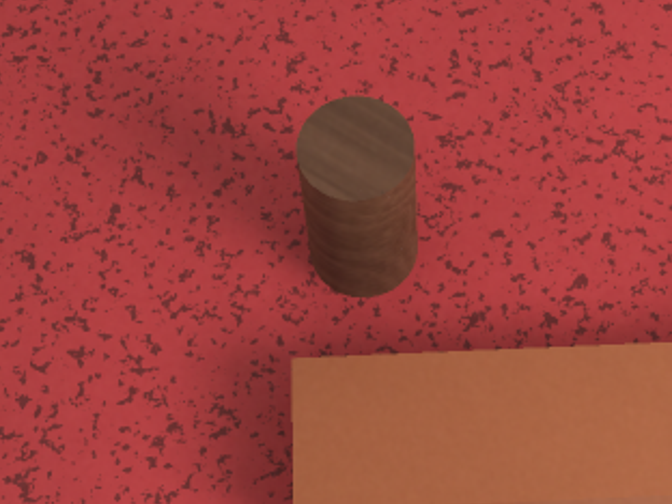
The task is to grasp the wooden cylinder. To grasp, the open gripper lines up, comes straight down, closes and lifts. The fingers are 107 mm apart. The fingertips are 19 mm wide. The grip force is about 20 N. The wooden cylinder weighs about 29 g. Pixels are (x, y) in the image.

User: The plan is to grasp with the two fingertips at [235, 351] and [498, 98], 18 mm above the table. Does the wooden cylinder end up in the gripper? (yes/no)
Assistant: yes
